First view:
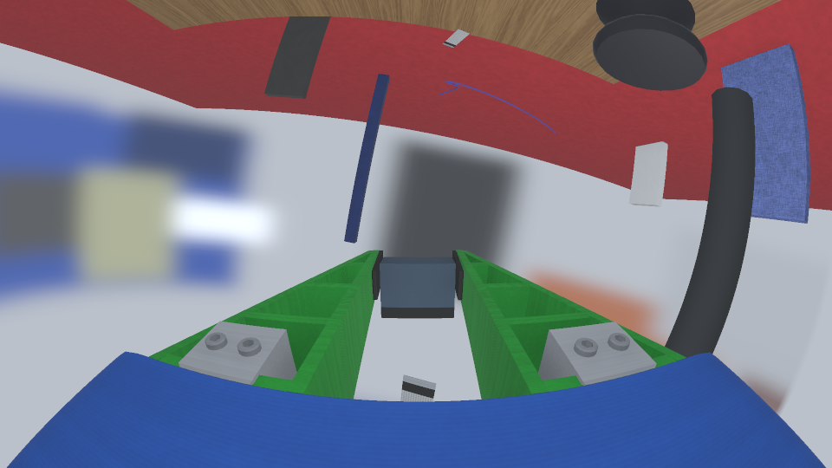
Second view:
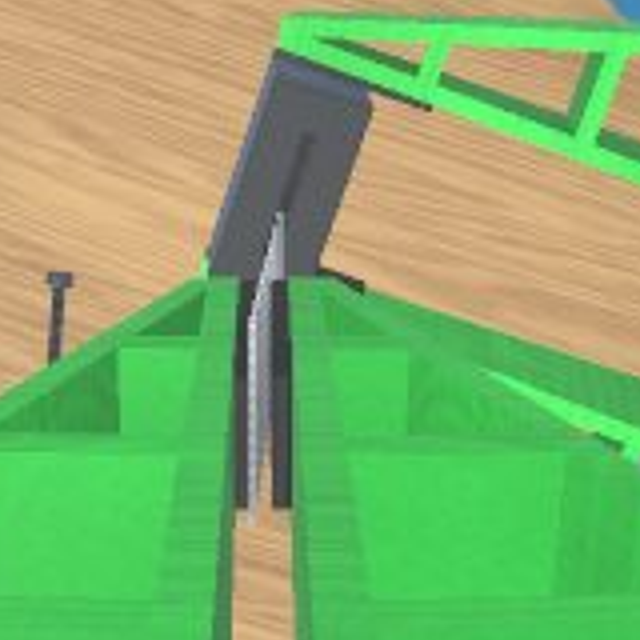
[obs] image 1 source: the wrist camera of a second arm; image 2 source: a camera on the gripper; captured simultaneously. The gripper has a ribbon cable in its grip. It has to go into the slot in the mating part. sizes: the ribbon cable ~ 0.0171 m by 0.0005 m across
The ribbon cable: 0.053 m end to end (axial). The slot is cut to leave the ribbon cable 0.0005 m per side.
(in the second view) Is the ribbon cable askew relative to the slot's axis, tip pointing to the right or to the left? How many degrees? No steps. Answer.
3 degrees right
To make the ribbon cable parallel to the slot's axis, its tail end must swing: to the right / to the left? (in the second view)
Right
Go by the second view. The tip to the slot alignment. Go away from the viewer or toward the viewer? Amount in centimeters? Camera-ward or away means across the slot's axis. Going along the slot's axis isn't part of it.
0.04 cm toward
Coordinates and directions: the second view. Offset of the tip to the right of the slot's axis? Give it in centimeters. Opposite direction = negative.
-0.18
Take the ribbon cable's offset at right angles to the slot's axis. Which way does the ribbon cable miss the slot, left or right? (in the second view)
left
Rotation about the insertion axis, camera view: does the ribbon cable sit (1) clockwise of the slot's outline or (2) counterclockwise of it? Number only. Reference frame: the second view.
2
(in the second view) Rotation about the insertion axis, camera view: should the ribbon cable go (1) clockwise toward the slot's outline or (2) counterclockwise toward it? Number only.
1
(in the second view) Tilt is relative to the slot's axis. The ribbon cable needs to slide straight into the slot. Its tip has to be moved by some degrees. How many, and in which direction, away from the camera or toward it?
7 degrees, toward the camera.
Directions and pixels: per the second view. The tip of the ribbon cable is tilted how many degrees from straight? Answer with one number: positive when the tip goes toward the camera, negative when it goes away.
-7°
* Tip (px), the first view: [419, 379]
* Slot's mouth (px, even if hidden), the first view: [417, 312]
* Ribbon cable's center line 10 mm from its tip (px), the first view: [417, 393]
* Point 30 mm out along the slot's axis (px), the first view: [417, 369]
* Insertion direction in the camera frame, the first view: [0.00, -0.99, -0.11]
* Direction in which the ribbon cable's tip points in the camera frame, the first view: [0.10, -0.98, -0.20]
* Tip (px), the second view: [279, 285]
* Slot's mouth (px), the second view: [289, 196]
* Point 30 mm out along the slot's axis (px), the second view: [293, 262]
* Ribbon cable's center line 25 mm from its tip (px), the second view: [269, 337]
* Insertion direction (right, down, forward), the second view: [-0.01, -0.26, 0.96]
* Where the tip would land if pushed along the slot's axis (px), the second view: [276, 199]
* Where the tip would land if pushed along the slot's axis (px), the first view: [419, 311]
